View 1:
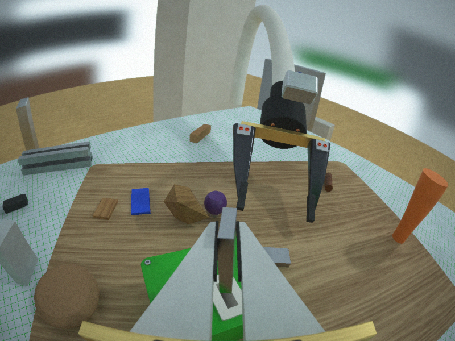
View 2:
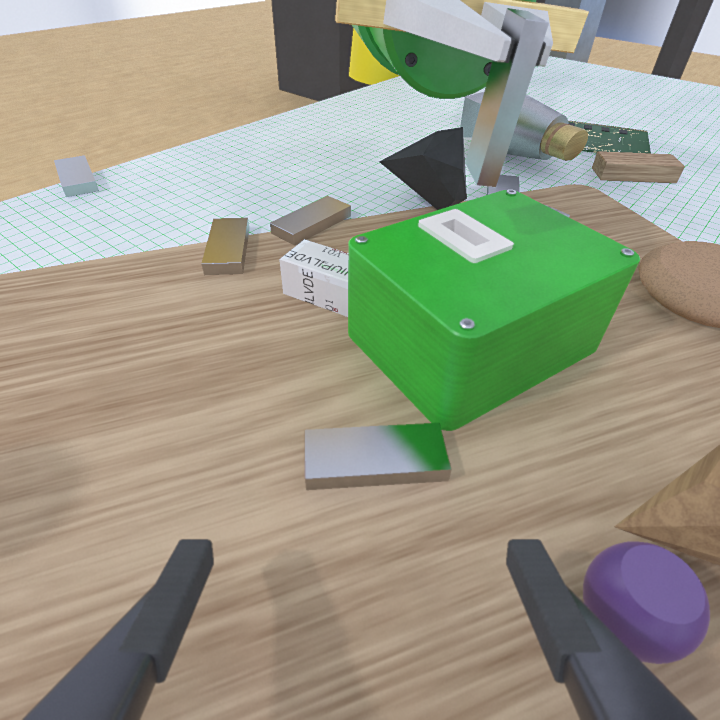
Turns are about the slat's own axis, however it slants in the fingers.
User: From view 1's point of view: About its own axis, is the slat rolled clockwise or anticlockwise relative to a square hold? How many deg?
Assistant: clockwise, 6°

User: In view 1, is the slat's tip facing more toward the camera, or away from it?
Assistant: away
